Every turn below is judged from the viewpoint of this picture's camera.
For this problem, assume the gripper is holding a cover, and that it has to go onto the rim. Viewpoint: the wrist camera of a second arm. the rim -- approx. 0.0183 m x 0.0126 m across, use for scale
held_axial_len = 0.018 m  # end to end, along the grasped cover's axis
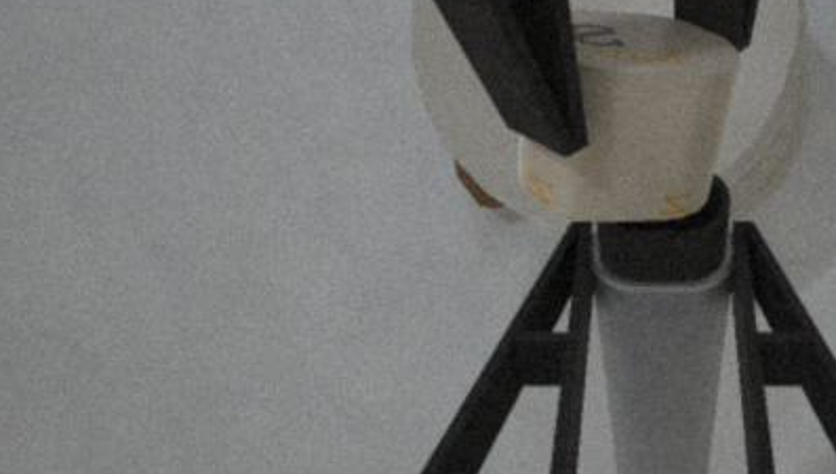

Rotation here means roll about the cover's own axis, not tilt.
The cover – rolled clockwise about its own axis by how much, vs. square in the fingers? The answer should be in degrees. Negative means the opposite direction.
30
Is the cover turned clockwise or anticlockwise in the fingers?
clockwise
